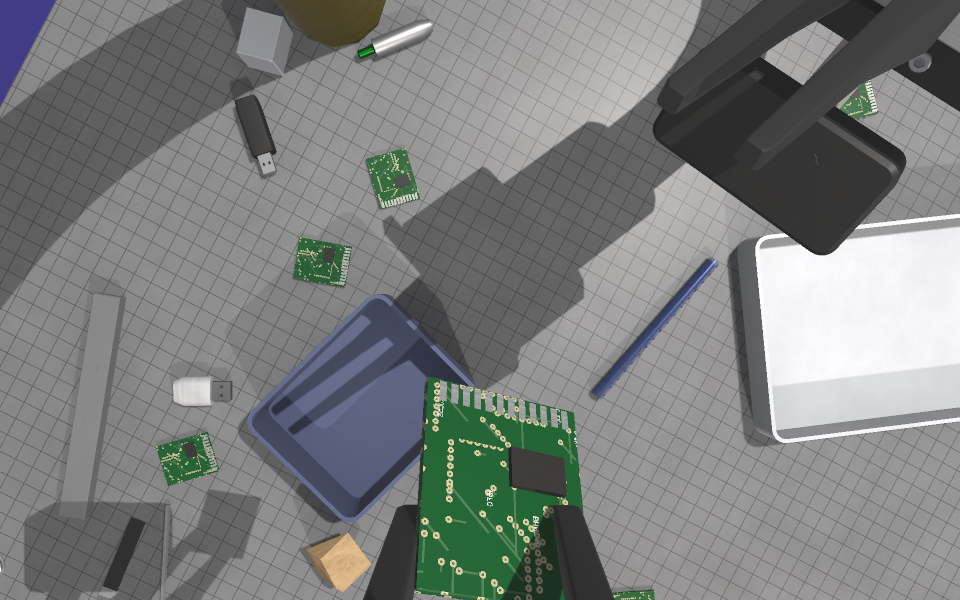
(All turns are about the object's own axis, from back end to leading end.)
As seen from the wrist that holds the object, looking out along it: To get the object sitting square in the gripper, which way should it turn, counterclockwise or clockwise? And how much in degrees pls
Counterclockwise, 25°
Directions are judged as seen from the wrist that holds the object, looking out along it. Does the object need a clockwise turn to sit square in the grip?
No
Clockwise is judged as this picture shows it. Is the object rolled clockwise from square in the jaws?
Yes
